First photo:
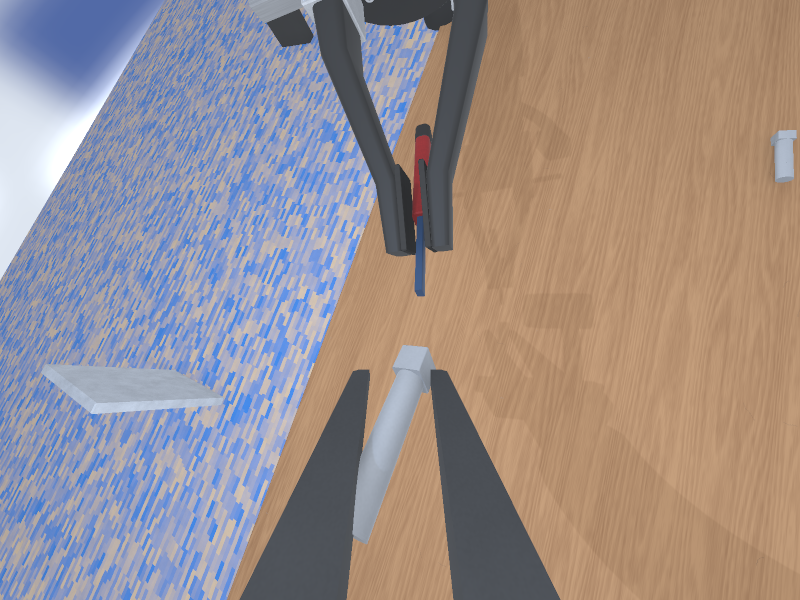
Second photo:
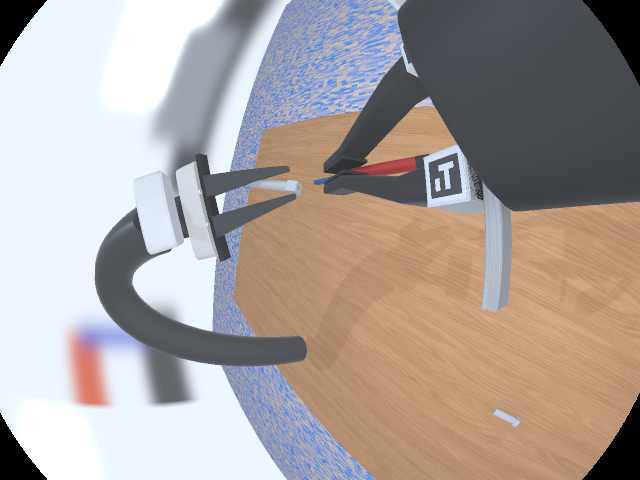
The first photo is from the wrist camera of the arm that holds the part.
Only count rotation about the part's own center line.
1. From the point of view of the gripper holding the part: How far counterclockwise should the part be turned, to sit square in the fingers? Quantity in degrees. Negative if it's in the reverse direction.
-19

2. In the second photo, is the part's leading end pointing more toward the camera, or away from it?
Toward
